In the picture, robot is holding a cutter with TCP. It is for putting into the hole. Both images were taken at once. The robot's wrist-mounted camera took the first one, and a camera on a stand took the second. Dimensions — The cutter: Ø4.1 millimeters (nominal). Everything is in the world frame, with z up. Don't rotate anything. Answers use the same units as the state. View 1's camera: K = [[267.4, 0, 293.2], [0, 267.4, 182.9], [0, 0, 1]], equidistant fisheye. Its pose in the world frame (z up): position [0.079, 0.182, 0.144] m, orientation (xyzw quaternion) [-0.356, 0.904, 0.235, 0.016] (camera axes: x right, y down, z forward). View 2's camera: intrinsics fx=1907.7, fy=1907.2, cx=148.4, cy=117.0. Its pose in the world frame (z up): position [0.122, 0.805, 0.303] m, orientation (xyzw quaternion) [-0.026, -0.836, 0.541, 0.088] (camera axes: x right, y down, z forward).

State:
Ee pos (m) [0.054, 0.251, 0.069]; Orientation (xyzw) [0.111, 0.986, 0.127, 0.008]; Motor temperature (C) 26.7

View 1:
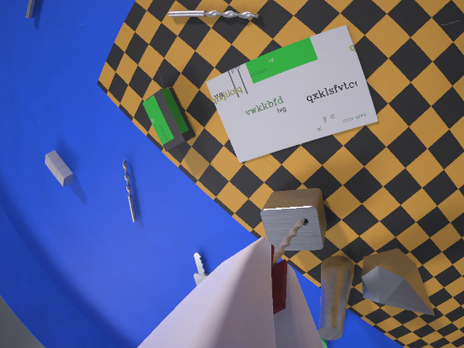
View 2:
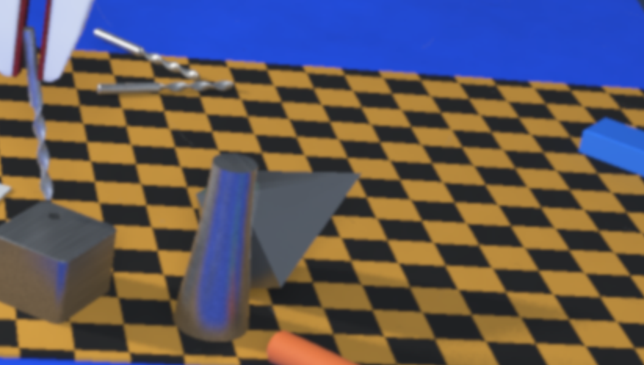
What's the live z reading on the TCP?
0.069
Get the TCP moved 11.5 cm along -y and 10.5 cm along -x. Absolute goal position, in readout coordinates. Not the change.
[-0.051, 0.136, 0.069]
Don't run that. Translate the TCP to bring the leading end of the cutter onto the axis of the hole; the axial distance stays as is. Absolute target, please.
[0.051, 0.254, 0.069]
